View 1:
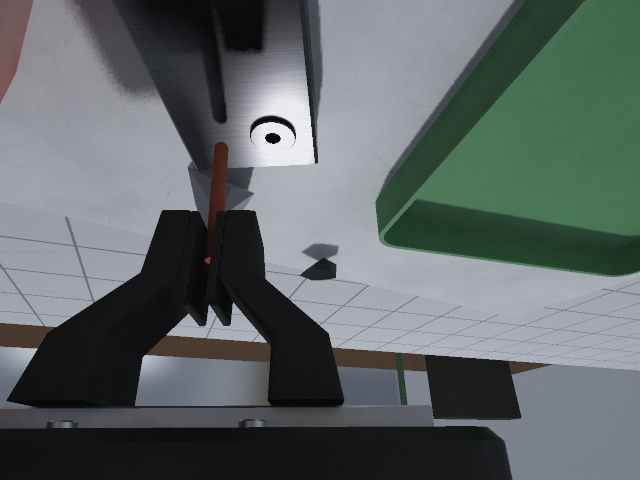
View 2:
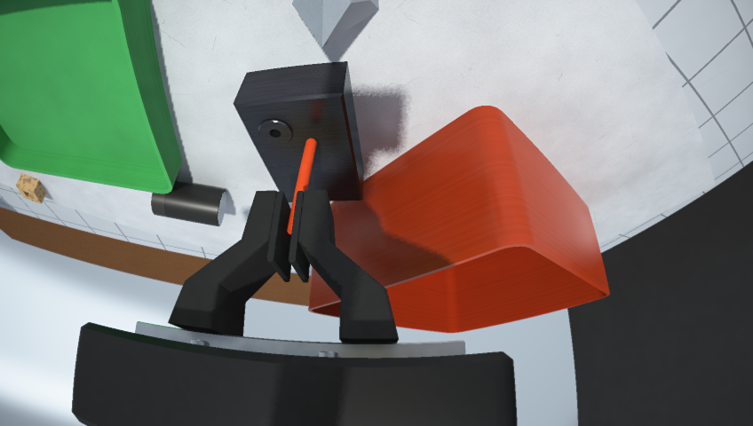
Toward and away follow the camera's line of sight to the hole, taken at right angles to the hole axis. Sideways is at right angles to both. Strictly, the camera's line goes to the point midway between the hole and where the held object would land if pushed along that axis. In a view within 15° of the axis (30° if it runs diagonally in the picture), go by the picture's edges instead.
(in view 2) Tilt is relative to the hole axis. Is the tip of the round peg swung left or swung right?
It's swung right.
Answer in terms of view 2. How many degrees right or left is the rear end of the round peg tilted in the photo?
2° left.
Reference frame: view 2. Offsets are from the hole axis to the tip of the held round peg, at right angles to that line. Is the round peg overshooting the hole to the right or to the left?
right
